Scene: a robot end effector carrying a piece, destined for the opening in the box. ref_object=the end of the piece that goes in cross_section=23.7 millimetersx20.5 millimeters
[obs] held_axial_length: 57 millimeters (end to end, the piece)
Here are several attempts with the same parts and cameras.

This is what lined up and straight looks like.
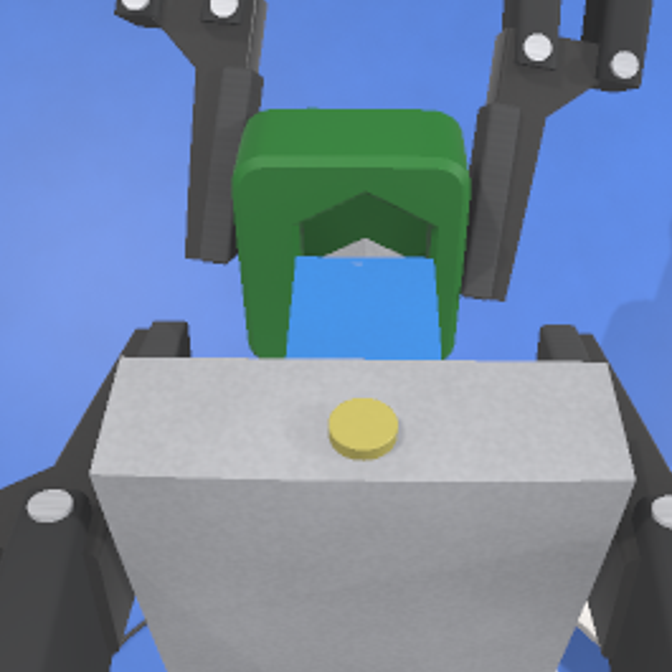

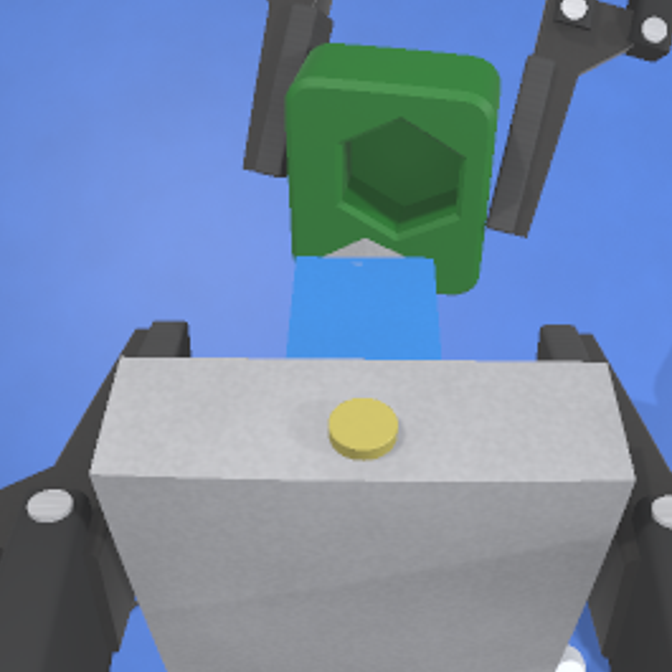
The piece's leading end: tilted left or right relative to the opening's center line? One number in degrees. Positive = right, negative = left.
-10
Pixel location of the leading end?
(364, 296)
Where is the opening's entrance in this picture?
(398, 181)
